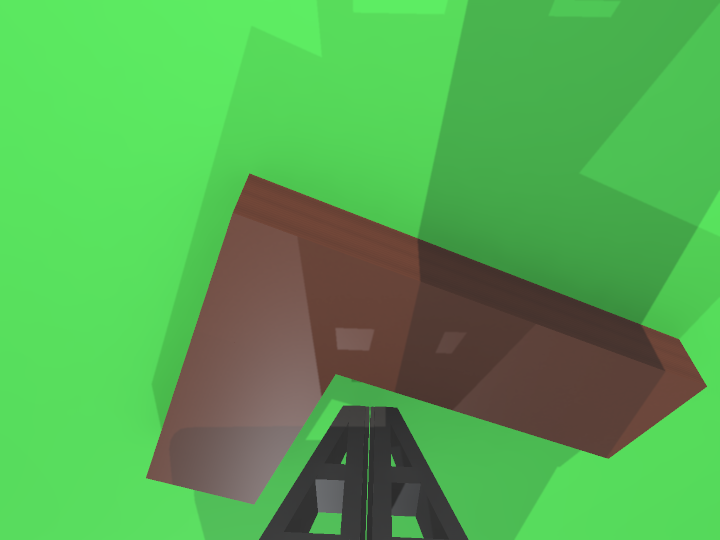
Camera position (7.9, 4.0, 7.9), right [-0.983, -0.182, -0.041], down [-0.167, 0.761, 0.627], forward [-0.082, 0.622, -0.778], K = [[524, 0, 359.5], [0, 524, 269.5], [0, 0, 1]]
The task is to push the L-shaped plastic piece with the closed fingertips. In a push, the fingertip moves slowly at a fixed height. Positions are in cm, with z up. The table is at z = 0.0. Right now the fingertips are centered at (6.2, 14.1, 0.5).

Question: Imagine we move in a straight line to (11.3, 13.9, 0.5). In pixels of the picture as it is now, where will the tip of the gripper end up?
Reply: (145, 379)

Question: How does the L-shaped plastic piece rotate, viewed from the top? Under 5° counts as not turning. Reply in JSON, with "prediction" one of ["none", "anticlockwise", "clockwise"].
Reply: {"prediction": "clockwise"}

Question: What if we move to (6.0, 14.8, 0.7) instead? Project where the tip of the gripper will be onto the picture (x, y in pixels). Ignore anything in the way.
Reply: (370, 440)

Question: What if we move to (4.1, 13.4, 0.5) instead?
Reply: (464, 412)
